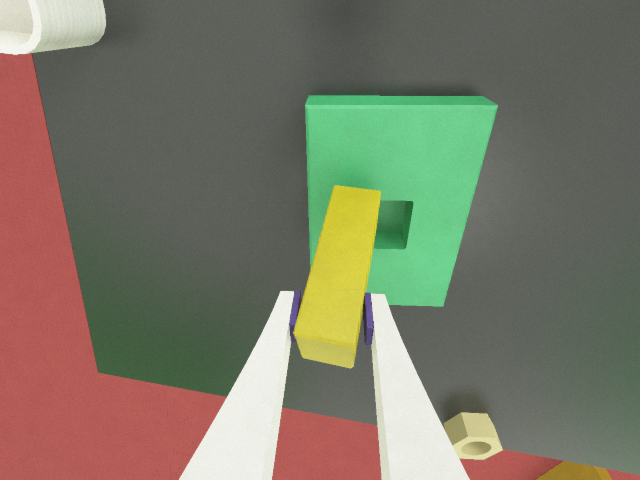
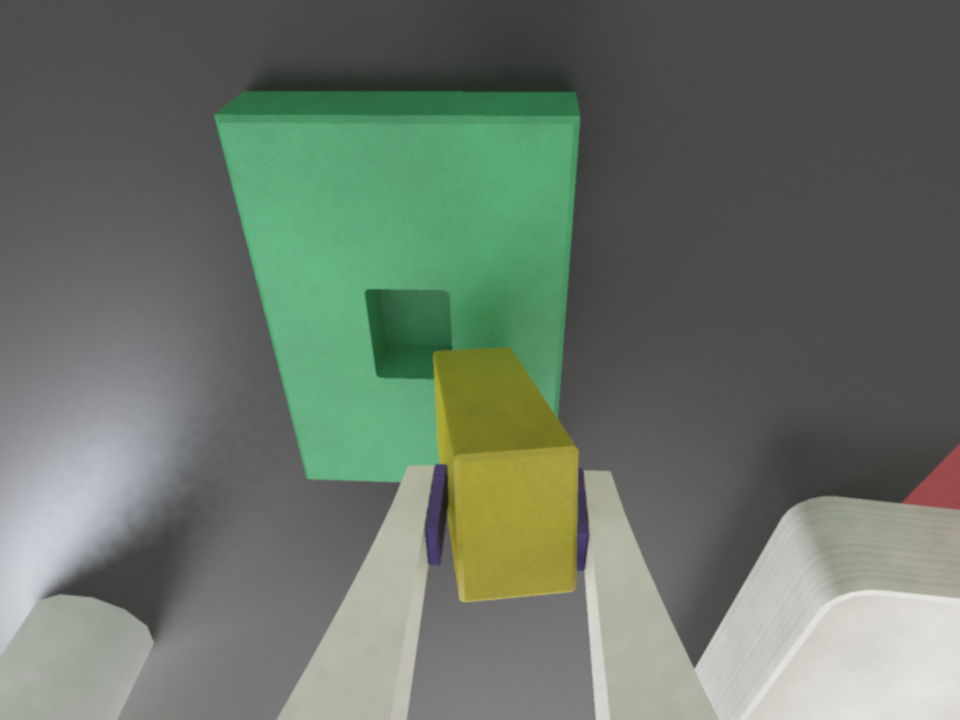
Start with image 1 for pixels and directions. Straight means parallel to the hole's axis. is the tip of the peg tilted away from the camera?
no
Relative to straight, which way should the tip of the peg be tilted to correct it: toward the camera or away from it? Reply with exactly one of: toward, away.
away
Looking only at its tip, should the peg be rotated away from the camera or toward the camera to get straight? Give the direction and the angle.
Away from the camera, 19.0°
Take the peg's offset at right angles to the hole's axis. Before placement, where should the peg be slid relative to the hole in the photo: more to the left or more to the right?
It should be slid more to the right.
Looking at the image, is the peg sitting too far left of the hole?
Yes
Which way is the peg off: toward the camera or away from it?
Toward the camera, 17.4 mm.
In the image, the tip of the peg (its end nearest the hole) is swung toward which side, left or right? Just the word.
right
